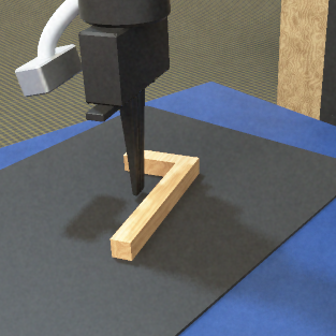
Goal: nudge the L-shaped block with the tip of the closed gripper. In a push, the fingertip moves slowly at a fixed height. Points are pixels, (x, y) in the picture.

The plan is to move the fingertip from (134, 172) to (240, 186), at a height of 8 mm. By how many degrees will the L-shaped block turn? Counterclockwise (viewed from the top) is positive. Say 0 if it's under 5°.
-39
